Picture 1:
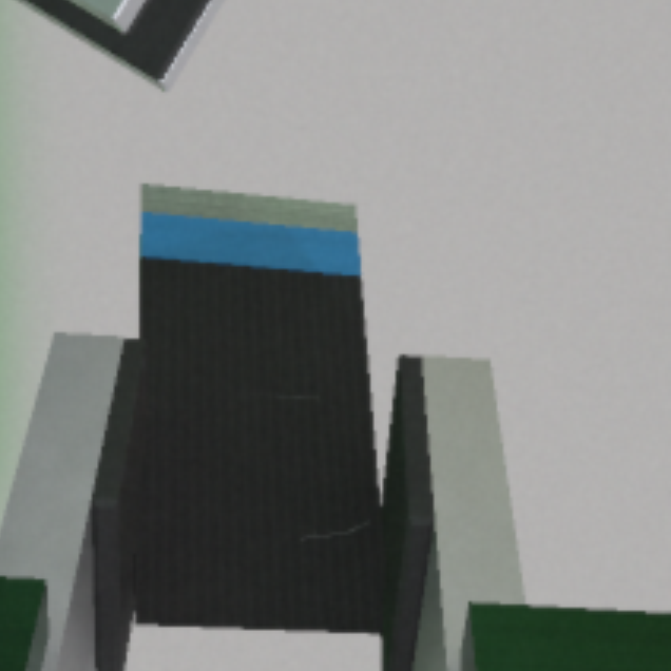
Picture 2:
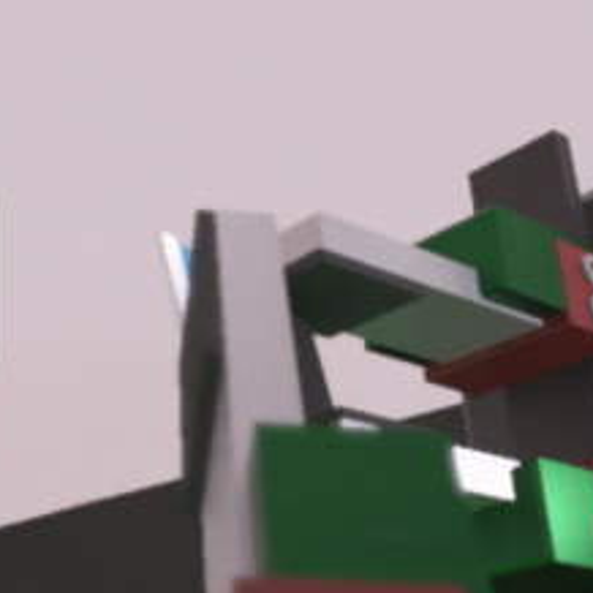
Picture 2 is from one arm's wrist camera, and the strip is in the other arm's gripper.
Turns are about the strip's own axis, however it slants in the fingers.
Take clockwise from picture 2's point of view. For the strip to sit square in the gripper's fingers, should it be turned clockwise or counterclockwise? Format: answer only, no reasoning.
Clockwise
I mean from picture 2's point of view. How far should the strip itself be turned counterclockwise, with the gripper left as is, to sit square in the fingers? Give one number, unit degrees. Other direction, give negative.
-8.1
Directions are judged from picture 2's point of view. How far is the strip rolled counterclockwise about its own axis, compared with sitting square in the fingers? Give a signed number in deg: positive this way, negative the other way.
8.1
